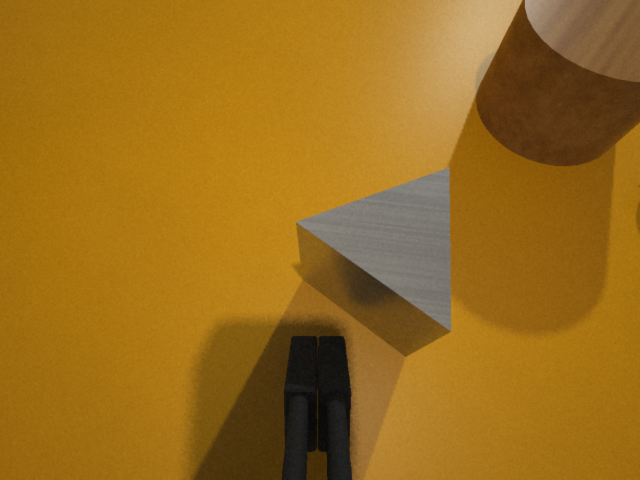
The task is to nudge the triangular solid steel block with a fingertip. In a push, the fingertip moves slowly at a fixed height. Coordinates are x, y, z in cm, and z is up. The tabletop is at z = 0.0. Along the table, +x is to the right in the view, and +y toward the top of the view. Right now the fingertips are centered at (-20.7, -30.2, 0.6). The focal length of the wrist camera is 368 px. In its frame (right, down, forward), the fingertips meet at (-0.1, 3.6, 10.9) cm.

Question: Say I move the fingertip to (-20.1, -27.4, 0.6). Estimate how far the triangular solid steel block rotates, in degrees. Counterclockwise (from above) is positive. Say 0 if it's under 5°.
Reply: -40
